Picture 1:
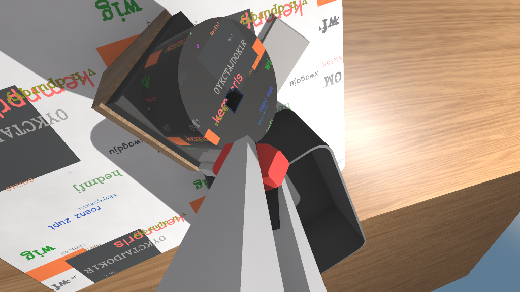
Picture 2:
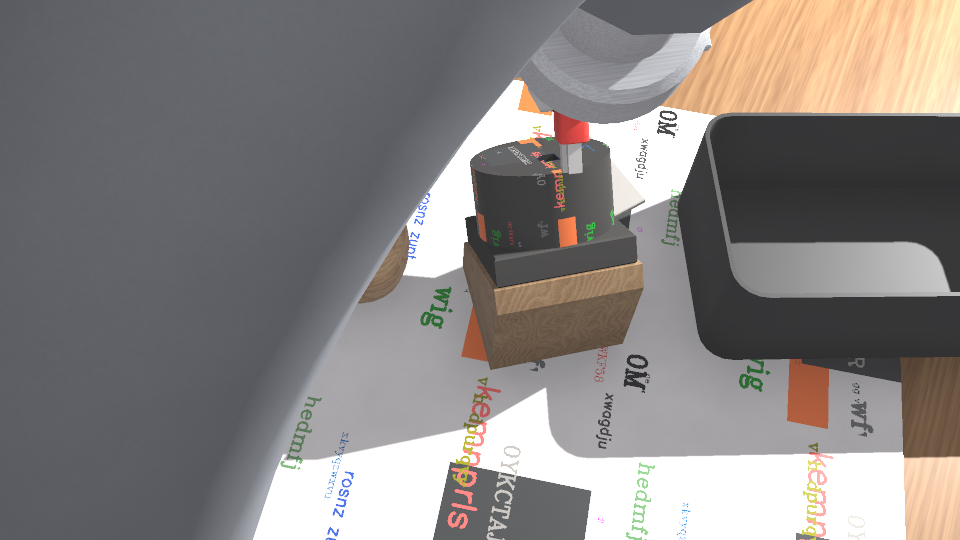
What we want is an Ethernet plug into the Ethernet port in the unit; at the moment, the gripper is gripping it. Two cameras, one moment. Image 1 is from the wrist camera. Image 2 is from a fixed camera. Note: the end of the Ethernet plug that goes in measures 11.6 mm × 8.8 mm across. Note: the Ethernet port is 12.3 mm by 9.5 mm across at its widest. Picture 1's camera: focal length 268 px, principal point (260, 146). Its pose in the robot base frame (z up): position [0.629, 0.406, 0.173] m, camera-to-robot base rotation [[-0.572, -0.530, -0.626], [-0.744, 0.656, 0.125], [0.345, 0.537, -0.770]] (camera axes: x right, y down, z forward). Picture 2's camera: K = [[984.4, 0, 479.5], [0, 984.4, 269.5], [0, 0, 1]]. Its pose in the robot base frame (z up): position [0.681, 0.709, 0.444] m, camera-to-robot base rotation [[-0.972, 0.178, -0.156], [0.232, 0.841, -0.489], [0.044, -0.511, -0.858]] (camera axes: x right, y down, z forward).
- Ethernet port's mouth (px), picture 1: (234, 100)
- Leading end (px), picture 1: (207, 162)
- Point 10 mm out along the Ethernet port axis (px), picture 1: (247, 98)
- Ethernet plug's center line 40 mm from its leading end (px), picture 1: (269, 167)
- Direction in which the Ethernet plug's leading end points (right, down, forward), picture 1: [-0.76, -0.01, 0.65]
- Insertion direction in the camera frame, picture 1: [-0.73, -0.01, 0.68]
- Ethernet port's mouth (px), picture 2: (549, 157)
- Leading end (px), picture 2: (573, 170)
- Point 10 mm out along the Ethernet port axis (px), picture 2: (548, 138)
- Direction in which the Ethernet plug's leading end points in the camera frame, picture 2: [0.08, 0.94, 0.34]
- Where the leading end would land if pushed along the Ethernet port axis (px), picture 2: (573, 177)
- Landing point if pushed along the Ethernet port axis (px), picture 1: (203, 162)
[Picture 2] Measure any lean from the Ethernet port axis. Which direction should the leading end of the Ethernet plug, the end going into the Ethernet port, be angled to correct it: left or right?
right
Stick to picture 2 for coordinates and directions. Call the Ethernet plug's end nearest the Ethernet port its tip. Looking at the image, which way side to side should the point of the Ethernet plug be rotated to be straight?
Right
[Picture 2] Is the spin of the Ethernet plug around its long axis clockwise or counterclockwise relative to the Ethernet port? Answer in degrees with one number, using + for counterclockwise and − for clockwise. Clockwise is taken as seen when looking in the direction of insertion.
-5
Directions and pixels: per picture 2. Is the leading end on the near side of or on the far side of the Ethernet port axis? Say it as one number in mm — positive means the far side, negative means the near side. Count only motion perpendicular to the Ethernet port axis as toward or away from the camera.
-38.8
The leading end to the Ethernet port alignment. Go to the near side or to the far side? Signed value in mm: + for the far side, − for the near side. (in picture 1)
23.8
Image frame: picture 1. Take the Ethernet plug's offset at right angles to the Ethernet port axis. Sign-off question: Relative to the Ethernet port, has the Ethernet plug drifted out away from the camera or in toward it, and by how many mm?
In toward the camera, 23.8 mm
